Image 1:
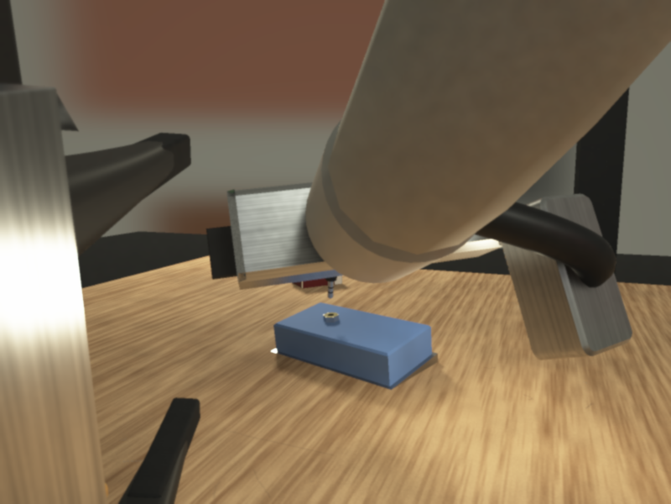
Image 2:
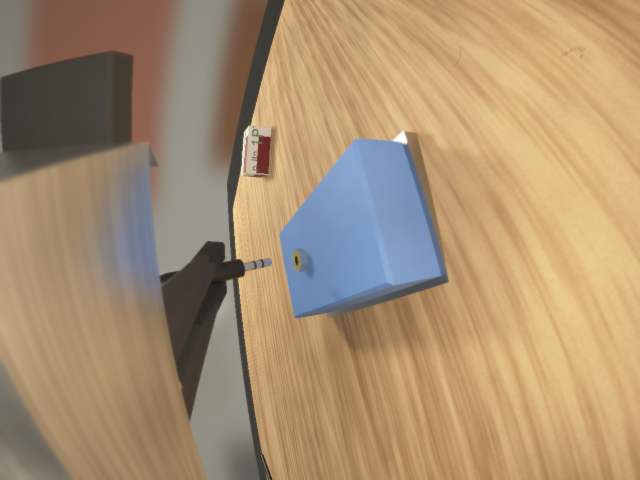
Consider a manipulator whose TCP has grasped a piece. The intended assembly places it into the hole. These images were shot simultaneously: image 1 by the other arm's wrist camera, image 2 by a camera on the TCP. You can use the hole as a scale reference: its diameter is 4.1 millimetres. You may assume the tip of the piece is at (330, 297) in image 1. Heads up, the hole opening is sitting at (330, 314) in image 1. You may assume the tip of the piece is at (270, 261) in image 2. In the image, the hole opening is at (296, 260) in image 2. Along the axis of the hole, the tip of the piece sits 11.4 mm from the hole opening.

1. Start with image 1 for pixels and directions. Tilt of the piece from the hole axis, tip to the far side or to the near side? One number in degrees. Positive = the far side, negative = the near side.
17
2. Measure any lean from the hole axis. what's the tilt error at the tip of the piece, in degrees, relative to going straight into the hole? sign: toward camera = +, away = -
-17°
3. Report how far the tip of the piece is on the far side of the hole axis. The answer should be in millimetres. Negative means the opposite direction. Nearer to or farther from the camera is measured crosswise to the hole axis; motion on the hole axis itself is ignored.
0
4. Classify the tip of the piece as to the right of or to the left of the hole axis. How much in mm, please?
1 mm right
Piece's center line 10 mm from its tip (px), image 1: (330, 284)
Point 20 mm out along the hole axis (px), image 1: (328, 284)
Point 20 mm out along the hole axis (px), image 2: (250, 265)
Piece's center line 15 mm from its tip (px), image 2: (238, 268)
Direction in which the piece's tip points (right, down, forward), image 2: [0.74, -0.14, 0.66]
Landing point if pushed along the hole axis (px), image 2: (296, 258)
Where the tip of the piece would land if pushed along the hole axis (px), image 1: (331, 314)
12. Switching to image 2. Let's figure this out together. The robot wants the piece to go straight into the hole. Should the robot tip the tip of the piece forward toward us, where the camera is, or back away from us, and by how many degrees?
Forward toward us, 17 degrees.
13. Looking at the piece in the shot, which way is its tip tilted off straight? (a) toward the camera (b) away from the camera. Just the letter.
b
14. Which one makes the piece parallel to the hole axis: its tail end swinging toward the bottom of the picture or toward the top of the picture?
Up
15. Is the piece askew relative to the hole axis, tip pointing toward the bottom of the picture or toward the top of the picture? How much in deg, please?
5 degrees up
